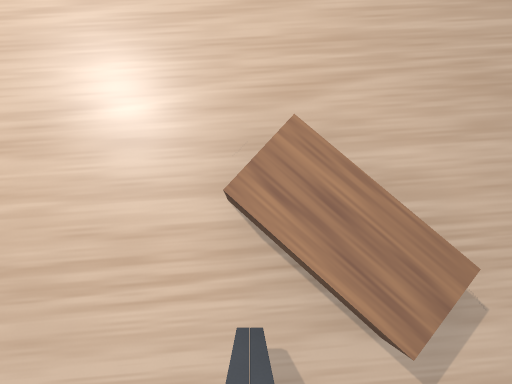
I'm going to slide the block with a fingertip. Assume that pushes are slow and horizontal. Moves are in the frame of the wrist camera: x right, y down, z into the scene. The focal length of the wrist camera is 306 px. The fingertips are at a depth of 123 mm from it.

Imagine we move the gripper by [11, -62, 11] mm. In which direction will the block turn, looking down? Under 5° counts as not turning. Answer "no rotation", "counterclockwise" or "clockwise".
clockwise
